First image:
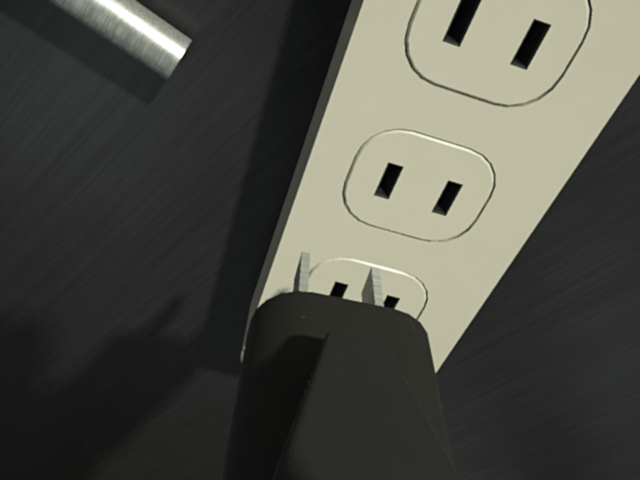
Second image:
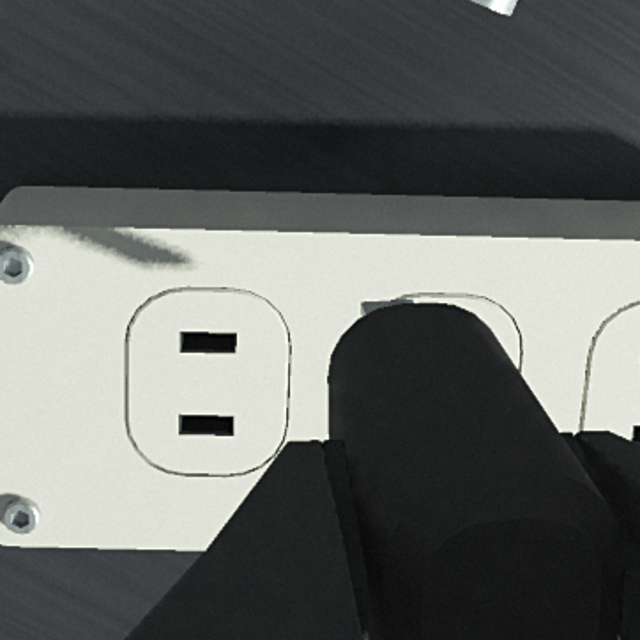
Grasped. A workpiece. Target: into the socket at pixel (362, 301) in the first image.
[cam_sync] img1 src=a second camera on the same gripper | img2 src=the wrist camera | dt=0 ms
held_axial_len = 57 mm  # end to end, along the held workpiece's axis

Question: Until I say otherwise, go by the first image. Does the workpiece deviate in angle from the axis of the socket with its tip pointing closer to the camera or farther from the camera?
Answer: Farther
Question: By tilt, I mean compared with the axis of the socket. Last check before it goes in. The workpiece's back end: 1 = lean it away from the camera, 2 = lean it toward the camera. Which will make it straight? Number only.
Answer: 1
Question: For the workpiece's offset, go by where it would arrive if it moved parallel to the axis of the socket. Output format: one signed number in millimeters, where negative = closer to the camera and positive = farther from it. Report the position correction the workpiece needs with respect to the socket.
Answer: 25.6
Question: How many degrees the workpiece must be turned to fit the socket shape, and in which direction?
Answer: 4° clockwise
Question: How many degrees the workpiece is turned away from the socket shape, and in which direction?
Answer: 4° counterclockwise
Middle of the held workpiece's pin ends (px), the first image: (336,272)
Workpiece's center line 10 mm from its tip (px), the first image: (336,309)
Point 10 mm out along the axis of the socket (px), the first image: (363,333)
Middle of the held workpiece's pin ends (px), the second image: (386,353)
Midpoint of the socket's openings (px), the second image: (207,384)
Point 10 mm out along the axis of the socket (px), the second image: (204,416)
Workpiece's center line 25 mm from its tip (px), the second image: (427,451)
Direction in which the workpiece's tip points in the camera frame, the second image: [-0.05, -0.28, 0.96]
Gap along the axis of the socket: 19.4 mm
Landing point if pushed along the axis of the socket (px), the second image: (369,297)
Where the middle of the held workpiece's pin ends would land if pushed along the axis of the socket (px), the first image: (337,211)
